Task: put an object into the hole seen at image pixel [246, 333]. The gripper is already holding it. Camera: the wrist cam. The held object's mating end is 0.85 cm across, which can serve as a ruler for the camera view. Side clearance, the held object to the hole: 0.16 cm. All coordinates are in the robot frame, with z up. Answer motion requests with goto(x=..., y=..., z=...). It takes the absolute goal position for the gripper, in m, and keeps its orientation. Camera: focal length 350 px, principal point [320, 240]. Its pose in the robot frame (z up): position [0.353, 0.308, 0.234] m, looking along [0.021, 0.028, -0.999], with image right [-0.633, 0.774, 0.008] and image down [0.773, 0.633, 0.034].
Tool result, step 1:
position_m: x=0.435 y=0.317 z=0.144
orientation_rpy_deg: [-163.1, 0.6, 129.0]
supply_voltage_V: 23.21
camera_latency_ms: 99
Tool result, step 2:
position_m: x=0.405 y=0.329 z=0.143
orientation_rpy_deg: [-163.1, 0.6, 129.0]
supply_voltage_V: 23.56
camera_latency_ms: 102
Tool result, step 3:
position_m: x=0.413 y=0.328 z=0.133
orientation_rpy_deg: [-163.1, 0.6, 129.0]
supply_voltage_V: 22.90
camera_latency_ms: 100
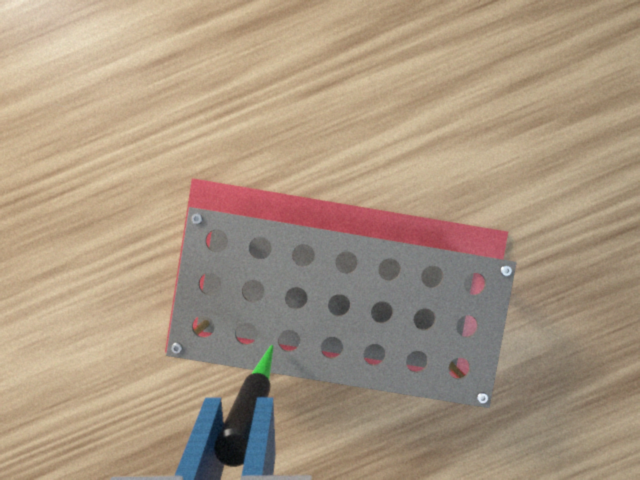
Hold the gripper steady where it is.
goto(x=0.413, y=0.328, z=0.133)

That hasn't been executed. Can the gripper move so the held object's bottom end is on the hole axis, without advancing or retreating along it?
goto(x=0.418, y=0.314, z=0.133)
